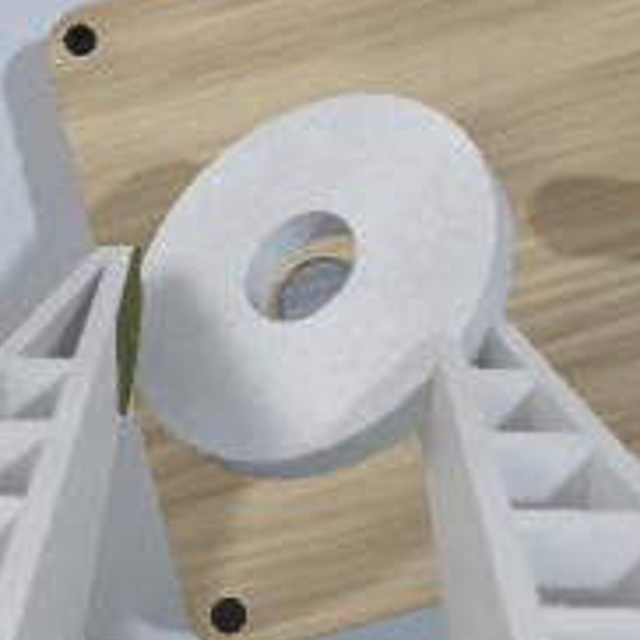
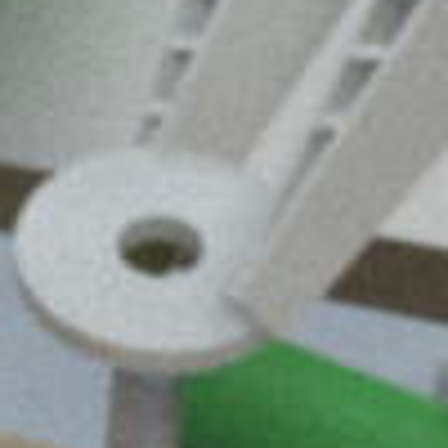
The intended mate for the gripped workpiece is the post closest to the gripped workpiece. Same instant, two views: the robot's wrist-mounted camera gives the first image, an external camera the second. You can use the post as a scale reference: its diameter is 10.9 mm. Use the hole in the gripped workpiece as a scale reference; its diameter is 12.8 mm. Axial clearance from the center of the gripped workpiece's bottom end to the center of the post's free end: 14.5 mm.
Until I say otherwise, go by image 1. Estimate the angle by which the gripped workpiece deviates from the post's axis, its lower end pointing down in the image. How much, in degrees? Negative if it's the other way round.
22
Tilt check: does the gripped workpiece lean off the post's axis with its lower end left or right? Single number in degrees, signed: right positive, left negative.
25
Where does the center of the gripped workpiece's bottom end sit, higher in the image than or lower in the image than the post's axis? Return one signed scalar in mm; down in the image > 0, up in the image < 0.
0
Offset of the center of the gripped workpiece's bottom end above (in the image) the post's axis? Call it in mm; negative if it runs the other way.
0
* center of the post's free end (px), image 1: (324, 302)
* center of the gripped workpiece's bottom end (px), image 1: (322, 288)
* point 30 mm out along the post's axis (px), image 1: (302, 260)
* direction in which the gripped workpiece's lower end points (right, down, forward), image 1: [0.52, 0.50, 0.69]
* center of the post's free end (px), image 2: (149, 369)
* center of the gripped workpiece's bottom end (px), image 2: (158, 270)
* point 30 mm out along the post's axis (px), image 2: (170, 165)
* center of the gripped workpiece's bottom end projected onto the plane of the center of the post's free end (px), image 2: (148, 367)
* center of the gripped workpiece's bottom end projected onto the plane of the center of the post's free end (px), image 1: (331, 306)
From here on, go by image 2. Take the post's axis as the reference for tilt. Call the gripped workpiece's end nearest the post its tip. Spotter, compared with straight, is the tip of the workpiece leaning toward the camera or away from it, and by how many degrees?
Away from the camera, 34°
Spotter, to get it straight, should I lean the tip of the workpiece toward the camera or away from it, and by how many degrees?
Toward the camera, 34°
